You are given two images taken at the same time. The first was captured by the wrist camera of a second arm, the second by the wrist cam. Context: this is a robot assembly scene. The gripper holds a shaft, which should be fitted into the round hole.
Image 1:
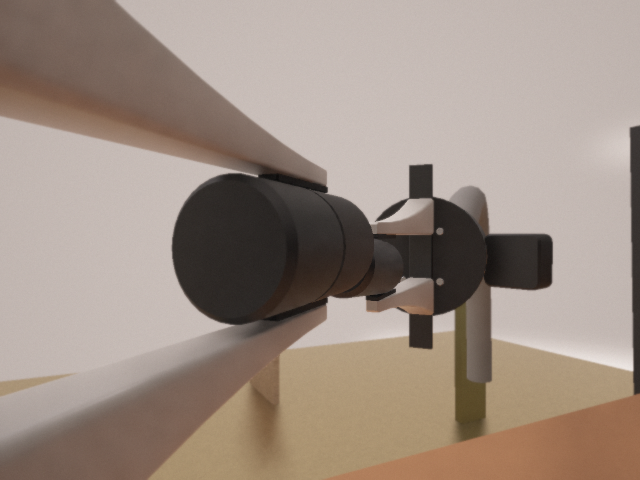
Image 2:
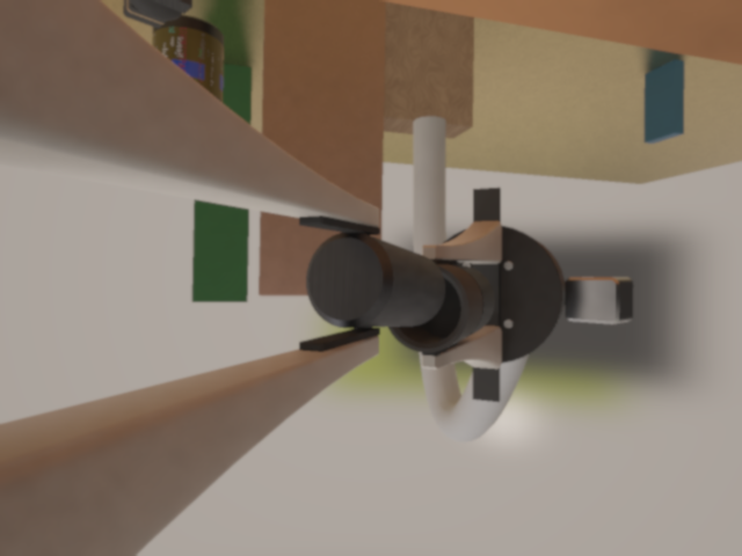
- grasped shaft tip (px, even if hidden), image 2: (411,289)
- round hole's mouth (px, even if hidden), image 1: (326,244)
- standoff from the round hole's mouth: 13.6 mm
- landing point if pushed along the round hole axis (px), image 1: (325,266)
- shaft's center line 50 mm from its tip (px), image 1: (377,267)
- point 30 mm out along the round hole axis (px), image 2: (395,314)
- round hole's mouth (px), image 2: (424,308)
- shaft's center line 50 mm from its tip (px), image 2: (345,279)
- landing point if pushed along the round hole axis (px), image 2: (423,288)
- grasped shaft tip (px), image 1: (340,264)

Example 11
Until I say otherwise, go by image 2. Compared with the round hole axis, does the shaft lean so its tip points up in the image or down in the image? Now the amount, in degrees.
down, 5°

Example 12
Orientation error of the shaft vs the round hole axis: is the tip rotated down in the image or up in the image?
down

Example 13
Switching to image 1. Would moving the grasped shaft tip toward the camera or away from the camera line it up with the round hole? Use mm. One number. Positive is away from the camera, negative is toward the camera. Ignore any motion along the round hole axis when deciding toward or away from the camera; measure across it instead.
-1.1

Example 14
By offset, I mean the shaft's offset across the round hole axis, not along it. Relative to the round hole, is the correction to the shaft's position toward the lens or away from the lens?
Toward the lens

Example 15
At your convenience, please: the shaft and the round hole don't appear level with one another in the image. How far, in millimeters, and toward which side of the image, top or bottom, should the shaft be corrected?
Toward the top, 7.2 mm

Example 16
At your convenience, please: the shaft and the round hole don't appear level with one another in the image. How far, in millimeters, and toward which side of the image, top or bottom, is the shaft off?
Toward the bottom, 7.2 mm
